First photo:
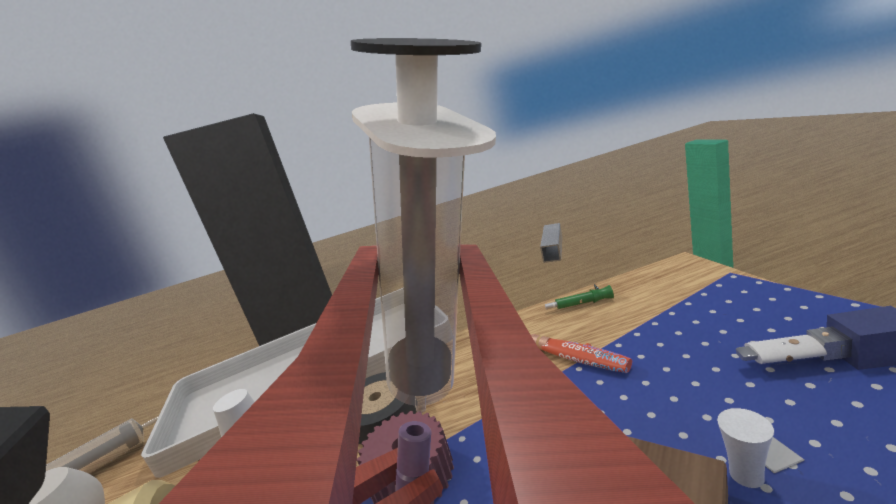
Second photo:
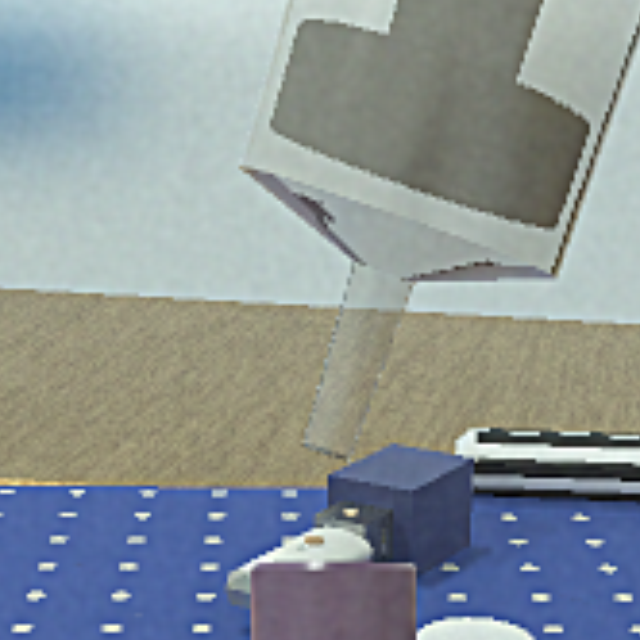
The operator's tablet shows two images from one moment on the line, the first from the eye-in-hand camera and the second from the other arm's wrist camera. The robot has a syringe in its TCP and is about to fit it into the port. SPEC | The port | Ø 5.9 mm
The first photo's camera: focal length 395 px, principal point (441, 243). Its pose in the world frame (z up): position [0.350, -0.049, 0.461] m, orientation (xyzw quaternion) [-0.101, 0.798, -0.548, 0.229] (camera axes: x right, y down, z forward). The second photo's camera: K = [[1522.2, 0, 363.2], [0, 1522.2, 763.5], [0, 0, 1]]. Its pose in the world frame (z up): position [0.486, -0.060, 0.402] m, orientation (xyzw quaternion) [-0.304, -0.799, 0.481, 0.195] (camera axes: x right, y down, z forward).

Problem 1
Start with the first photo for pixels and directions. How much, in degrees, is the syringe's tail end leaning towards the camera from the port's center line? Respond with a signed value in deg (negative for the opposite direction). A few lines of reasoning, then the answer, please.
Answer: If it were straight, the syringe would be seen about 58° from end-on
It's seen about 38° from end-on
Its tail end leans 58 - 38 = 20° towards the camera, so its leading end points away from the camera
=> +20
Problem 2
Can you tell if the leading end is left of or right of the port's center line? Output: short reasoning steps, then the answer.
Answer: Leading end at (420, 408), port at (415, 430)
Gap along the axis ≈ 7.1 mm
Pushed straight in, it lands at (419, 428)
Its miss has a component of 4.3 px right
Scale that way ≈ 3.04 px/mm
Offset = 4.3 / 3.04 = 1.4 mm
=> Right
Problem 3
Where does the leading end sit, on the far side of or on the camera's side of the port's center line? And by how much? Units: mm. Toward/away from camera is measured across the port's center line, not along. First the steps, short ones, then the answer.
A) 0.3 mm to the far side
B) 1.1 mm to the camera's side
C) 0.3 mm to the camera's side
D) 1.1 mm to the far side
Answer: The first photo: leading end at (420, 408), port at (415, 430)
The second photo: leading end at (326, 452), port at (334, 562)
Let g be the gap along the axis, d the offset away from the first photo's camera, and s the offset to the right in the first photo
s ≈ 1.4 mm
In the first photo it looks 6.5 mm out along the axis: 0.82 g + 0.57 d = 6.5
In the second photo it looks -0.5 mm across the axis (right is positive): -0.93 d + 0.36 s = -0.5
Solving: g = 7.2 mm, d = 1.1 mm
=> D
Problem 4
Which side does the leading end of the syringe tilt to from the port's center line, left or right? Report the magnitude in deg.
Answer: Right, 3 degrees
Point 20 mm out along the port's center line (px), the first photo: (418, 373)
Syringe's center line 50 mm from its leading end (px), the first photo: (419, 284)
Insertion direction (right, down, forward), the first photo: [-0.07, 0.99, 0.16]
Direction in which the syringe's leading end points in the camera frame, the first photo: [-0.02, 0.87, 0.50]
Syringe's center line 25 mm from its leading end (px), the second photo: (453, 54)
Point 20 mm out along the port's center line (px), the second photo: (333, 242)
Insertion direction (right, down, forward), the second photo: [0.00, 0.99, 0.12]
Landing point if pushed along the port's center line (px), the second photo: (326, 562)
